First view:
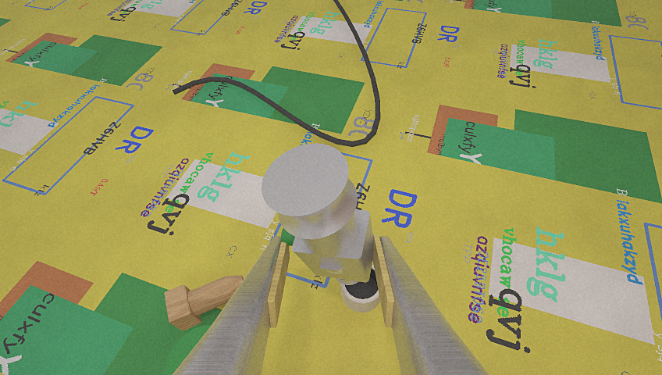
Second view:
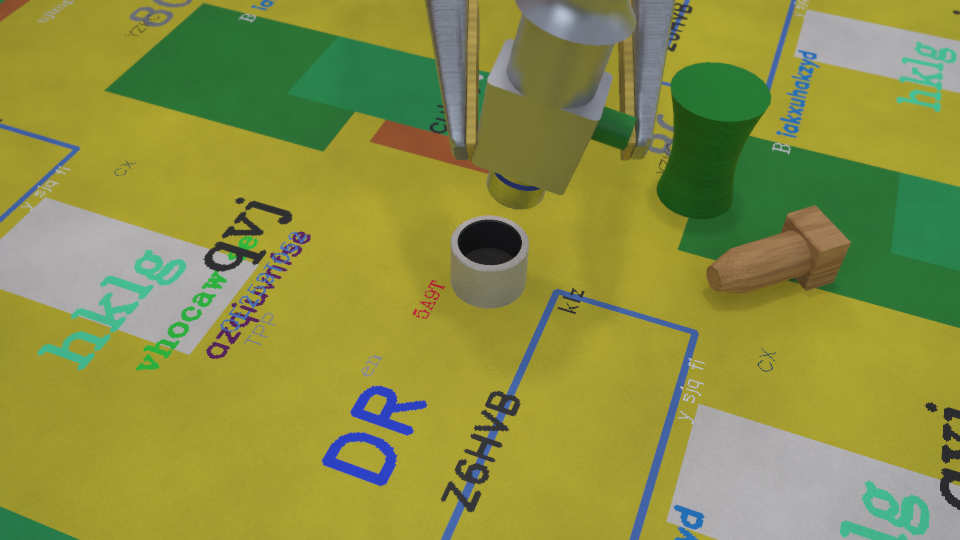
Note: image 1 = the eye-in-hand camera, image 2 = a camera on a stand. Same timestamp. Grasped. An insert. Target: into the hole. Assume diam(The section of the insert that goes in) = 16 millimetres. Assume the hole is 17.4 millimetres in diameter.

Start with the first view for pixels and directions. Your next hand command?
Swing the insert's top 11 deg right, pivoting on its tip. Shift the insert 6 mm right and 2 mm farther from the camera. Then push it straight in.
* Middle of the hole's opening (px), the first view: [362, 281]
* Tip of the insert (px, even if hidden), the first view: [349, 269]
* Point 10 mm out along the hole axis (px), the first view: [362, 274]
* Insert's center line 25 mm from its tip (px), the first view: [337, 245]
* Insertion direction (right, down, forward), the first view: [0.05, 0.59, 0.81]
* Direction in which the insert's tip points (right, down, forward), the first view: [0.24, 0.58, 0.77]
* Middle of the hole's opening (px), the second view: [489, 241]
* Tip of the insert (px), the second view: [514, 189]
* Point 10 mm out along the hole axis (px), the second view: [490, 216]
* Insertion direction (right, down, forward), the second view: [-0.02, 0.68, 0.73]
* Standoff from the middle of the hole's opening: 19 mm
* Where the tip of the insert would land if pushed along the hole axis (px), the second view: [511, 239]
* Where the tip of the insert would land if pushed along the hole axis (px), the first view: [350, 283]
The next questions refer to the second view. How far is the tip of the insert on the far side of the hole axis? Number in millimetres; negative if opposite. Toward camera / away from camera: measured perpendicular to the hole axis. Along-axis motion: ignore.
1
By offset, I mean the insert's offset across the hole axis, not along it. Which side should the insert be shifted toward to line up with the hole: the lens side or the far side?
the lens side
